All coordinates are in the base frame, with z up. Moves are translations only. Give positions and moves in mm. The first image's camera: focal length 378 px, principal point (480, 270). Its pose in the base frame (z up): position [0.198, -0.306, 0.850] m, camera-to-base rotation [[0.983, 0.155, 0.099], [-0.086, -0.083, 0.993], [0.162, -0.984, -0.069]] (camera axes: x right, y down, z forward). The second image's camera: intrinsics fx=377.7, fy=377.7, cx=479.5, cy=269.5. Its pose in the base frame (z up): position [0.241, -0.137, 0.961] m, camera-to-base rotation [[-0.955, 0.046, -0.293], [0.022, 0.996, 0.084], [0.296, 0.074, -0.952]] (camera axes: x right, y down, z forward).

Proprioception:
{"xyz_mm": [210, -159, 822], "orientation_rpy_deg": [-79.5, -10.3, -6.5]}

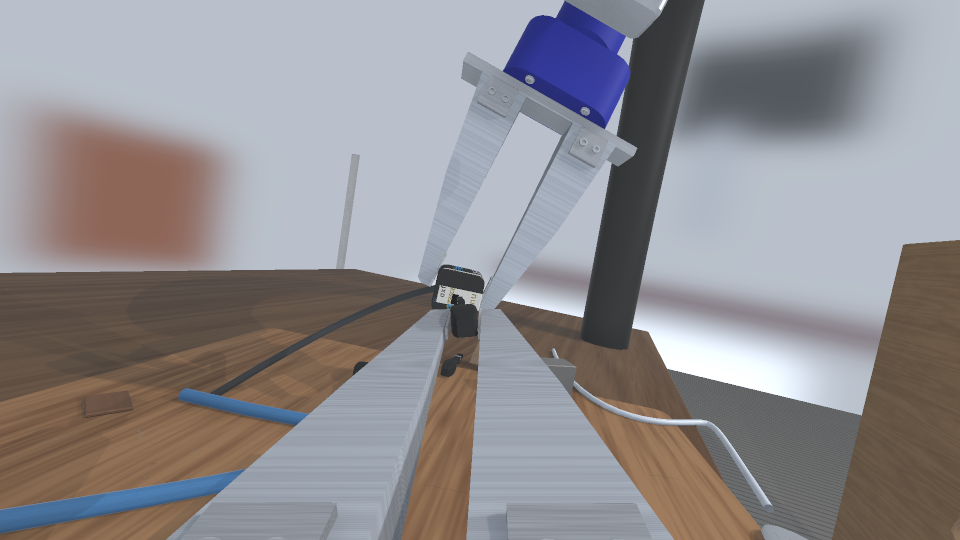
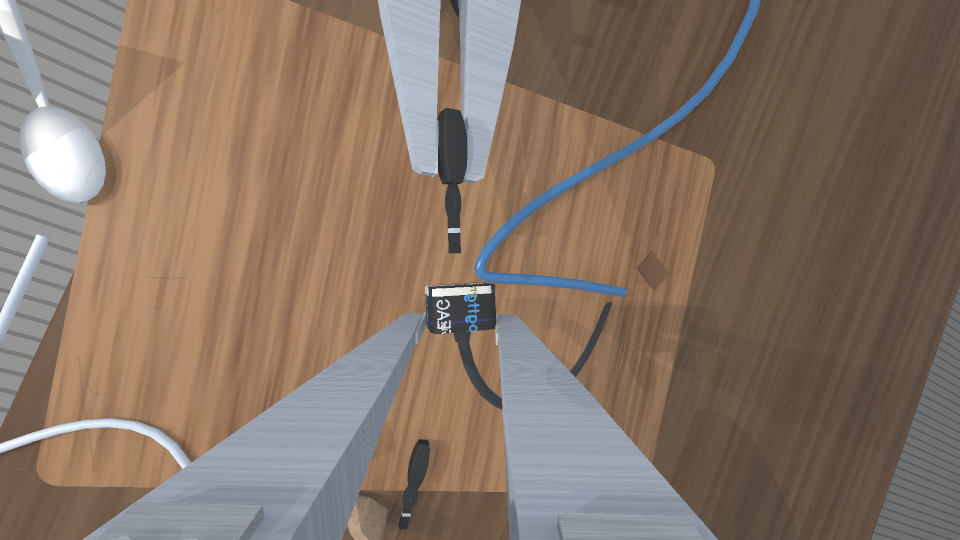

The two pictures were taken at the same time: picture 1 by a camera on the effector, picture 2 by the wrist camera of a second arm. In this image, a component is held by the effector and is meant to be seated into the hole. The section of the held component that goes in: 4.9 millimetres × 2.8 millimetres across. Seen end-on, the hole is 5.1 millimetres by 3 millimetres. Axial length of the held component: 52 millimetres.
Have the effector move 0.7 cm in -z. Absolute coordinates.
[210, -159, 815]
